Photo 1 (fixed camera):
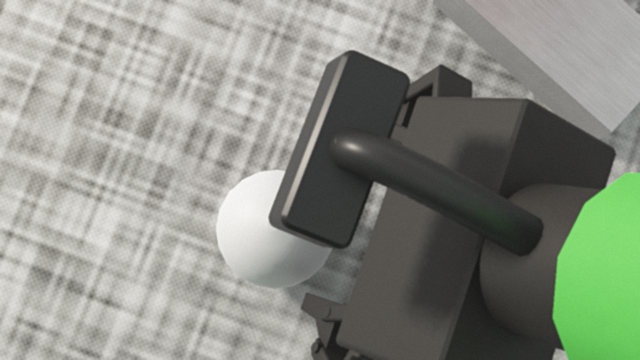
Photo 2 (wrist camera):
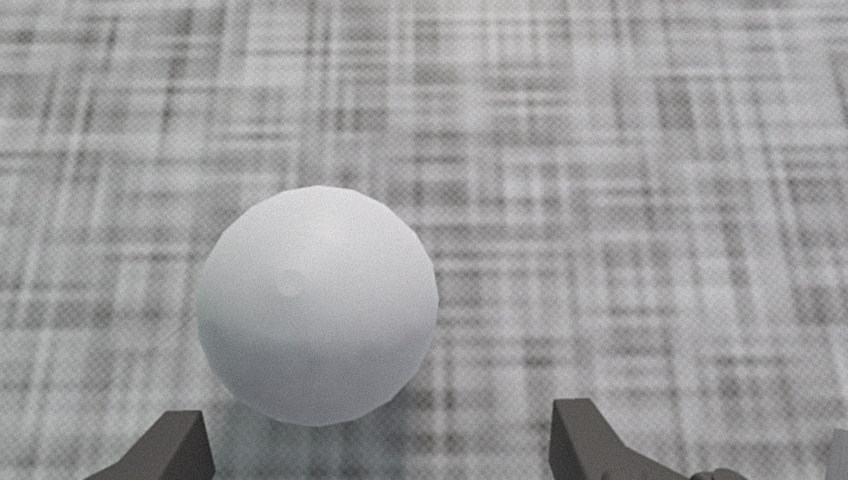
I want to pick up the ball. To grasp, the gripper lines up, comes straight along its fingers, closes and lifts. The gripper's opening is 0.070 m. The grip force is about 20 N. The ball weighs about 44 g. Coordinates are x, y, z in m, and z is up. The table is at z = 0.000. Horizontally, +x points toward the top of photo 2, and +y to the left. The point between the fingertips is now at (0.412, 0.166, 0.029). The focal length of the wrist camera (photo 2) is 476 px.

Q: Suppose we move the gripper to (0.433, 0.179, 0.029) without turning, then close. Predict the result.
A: It's held firmly, and lifts cleanly.

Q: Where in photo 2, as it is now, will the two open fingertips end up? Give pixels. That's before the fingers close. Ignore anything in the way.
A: (158, 340) and (484, 330)

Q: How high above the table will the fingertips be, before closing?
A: 0.029 m
